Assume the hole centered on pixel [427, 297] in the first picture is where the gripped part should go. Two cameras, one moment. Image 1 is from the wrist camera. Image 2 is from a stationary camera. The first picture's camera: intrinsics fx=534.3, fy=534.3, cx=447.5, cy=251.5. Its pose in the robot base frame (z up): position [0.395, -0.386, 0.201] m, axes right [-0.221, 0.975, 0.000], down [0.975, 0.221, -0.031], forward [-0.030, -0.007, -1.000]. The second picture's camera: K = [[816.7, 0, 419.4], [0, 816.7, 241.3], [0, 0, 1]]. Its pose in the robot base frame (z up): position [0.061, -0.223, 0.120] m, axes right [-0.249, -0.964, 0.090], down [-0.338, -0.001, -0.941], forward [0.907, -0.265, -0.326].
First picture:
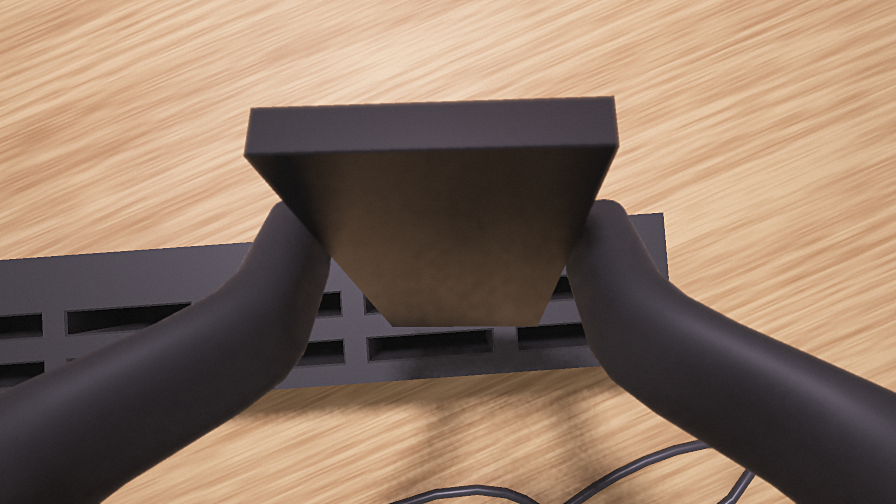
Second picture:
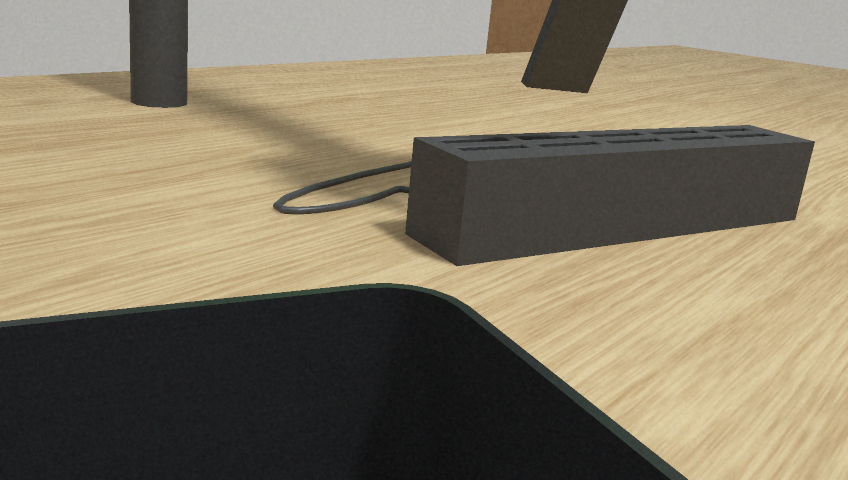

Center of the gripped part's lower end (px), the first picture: (464, 315)
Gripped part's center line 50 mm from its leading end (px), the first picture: (451, 247)
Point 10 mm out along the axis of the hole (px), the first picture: (426, 299)
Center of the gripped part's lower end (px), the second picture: (554, 87)
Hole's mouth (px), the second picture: (568, 143)
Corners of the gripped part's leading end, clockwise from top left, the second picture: (520, 81), (581, 88), (587, 93), (526, 87)
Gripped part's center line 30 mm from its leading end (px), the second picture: (580, 25)
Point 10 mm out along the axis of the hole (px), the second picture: (571, 122)
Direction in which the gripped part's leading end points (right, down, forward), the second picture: [-0.28, 0.80, 0.52]
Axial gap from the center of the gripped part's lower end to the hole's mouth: 25.3 mm
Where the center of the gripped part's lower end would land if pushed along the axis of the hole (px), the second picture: (546, 142)
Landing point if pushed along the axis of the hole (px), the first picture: (461, 308)
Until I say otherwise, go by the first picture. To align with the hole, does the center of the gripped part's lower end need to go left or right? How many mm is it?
Left, 9.9 mm
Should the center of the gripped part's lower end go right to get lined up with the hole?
No
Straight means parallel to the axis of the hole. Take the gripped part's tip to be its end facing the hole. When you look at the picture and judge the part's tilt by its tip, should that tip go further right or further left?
The tip should go further left.
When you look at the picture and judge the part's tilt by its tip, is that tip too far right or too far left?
The tip is too far right.
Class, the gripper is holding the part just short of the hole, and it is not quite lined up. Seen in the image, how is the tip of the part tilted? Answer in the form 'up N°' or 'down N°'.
down 17°
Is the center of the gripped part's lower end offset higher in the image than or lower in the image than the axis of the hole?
Lower
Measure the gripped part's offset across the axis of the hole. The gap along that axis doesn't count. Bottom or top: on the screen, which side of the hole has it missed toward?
bottom
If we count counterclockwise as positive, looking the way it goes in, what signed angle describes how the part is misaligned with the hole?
-4°
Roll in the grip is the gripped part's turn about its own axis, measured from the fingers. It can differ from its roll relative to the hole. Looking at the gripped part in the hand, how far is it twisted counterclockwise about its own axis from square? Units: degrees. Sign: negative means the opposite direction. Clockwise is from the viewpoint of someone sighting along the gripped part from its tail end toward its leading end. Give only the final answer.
-1
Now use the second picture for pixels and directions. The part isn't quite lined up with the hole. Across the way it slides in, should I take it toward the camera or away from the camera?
away
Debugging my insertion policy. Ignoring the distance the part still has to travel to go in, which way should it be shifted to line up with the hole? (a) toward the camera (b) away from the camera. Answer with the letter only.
b
